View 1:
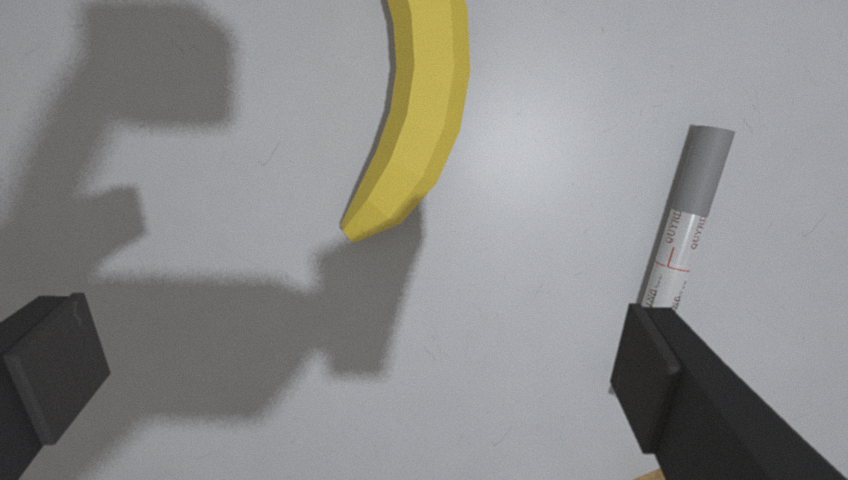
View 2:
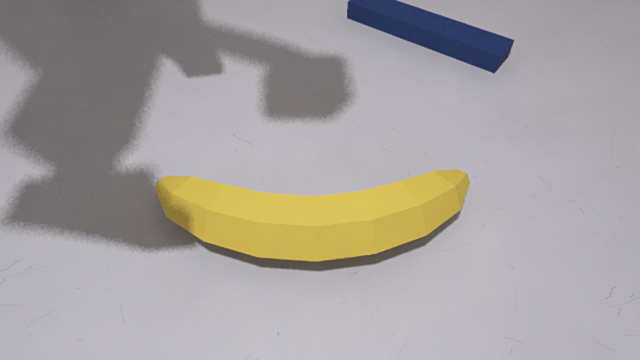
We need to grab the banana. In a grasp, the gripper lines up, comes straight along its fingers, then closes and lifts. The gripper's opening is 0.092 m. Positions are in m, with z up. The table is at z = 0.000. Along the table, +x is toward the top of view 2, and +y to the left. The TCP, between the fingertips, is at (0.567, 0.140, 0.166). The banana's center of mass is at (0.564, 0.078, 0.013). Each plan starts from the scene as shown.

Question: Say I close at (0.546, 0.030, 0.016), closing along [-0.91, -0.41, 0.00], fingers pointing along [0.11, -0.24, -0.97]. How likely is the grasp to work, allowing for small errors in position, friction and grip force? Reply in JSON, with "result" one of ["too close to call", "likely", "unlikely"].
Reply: {"result": "too close to call"}

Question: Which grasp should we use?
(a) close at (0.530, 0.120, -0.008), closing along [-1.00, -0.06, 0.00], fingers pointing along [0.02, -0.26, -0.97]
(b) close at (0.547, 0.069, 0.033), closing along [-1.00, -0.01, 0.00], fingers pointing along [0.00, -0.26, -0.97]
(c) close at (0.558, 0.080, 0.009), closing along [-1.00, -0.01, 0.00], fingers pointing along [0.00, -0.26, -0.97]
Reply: (c)

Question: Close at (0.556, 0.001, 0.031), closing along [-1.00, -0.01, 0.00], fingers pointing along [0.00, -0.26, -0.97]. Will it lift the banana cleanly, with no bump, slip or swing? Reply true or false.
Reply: false
